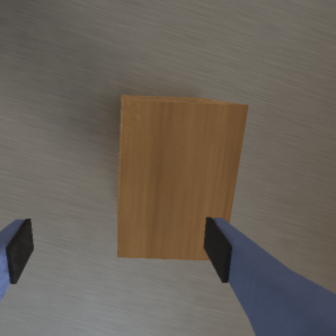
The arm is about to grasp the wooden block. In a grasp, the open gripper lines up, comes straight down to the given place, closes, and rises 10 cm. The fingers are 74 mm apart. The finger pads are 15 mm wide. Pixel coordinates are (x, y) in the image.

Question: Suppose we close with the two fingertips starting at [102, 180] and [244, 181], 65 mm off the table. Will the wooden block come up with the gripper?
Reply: Yes.
